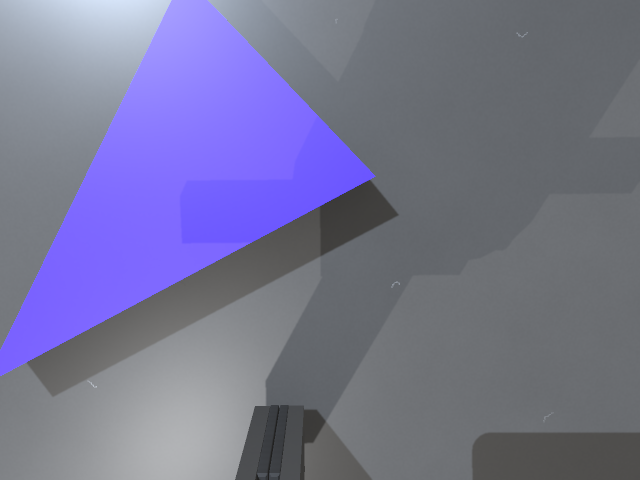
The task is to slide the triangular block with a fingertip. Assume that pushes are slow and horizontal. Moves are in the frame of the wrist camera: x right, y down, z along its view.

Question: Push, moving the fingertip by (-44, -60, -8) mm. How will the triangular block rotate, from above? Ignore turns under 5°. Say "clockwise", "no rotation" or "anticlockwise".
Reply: clockwise

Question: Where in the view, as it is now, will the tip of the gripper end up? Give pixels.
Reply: (96, 205)

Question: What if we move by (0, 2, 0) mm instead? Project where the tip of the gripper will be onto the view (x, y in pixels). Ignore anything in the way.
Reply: (280, 445)

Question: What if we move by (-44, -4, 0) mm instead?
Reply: (112, 423)
